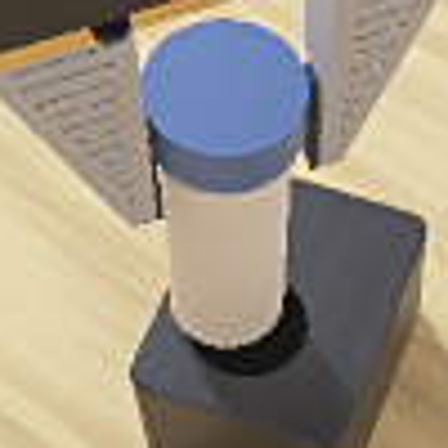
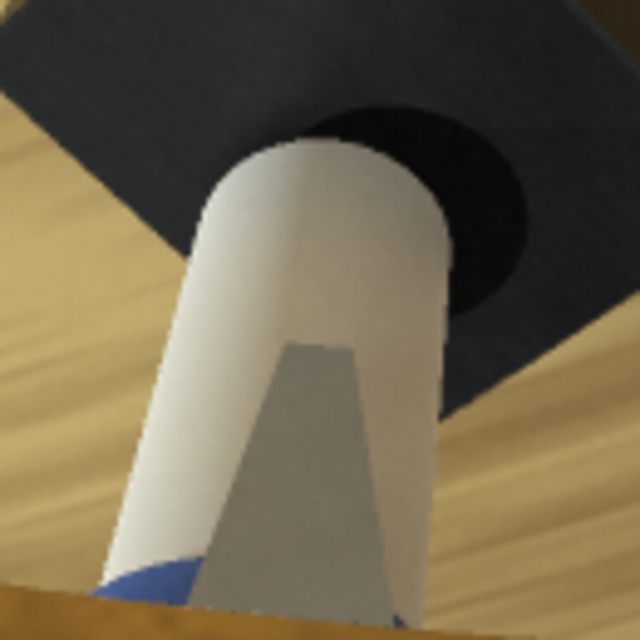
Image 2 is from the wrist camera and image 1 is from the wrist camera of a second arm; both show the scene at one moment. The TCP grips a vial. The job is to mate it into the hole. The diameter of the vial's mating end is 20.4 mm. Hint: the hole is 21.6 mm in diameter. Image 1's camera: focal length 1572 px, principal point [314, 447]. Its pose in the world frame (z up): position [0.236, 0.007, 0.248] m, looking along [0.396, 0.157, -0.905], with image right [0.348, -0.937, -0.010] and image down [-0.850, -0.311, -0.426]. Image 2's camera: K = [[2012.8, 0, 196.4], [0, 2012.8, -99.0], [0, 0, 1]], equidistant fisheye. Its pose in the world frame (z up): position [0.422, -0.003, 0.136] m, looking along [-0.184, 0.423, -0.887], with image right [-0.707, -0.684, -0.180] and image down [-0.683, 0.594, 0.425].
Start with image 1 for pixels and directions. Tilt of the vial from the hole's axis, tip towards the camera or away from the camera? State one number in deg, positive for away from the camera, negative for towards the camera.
+1

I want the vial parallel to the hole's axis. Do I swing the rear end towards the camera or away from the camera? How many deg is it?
1° away

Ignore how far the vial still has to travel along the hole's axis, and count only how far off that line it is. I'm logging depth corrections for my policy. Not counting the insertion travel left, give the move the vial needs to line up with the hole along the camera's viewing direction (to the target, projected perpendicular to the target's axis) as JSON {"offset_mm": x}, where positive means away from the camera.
{"offset_mm": -4.7}

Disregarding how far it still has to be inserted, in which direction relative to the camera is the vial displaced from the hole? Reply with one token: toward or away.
away

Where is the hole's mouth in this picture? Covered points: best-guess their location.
[248, 324]

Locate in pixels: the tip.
[226, 299]

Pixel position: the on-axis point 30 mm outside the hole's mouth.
[239, 233]

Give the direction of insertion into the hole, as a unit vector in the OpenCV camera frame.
[0.01, 0.43, 0.90]

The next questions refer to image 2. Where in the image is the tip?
[325, 243]

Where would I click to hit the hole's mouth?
[395, 219]

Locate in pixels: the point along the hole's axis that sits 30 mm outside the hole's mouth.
[352, 462]

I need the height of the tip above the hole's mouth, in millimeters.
1.5

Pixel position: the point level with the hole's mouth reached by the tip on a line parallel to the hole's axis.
[327, 232]

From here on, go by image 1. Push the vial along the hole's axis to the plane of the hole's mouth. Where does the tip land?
[227, 304]
